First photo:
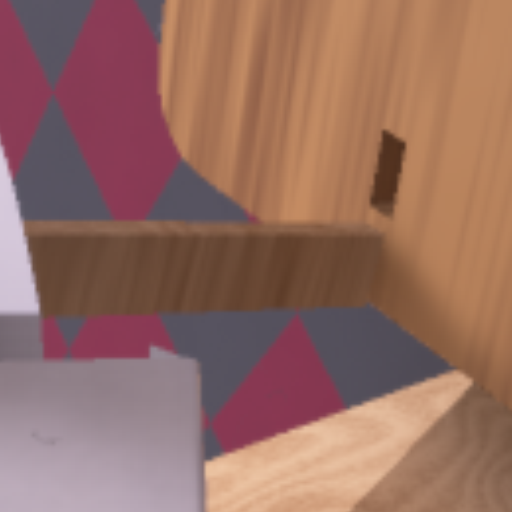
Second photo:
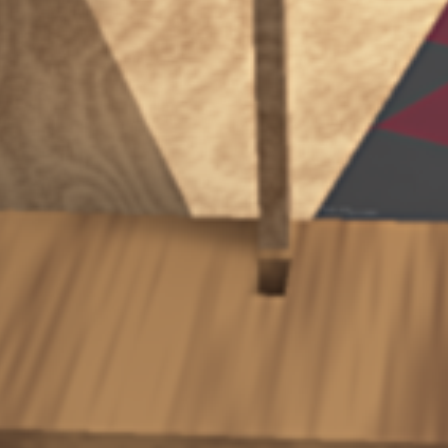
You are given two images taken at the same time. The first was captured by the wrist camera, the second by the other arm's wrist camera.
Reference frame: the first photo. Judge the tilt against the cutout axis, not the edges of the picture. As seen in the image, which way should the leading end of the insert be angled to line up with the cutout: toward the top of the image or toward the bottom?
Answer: top
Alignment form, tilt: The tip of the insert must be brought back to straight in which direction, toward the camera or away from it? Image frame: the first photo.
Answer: The tip must be brought back 5° toward the camera.
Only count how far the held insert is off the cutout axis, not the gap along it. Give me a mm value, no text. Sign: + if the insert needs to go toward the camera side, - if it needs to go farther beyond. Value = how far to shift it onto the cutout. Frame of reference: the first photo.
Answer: 5.1
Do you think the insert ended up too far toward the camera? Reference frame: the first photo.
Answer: No
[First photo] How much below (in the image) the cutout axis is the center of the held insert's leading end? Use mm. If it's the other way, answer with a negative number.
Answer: 8.8
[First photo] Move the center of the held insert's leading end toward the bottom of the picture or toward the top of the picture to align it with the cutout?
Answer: up
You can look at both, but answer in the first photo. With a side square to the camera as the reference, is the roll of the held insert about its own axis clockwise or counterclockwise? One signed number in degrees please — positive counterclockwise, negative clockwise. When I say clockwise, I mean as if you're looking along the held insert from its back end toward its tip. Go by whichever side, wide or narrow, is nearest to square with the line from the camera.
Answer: -24
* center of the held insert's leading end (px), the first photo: (367, 264)
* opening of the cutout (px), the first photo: (387, 174)
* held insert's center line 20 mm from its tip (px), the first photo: (215, 266)
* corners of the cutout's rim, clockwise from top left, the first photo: (383, 128), (406, 142), (391, 220), (369, 205)
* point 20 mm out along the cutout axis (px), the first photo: (225, 203)
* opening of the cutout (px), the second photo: (270, 277)
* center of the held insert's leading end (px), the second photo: (275, 229)
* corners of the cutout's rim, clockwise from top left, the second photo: (257, 258), (292, 259), (284, 296), (248, 295)
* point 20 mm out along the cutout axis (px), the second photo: (269, 103)
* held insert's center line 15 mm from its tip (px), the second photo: (273, 114)
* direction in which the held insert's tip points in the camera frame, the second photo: [0.01, 0.87, 0.49]
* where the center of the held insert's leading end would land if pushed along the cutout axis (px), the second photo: (276, 235)
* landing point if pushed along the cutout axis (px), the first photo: (373, 263)
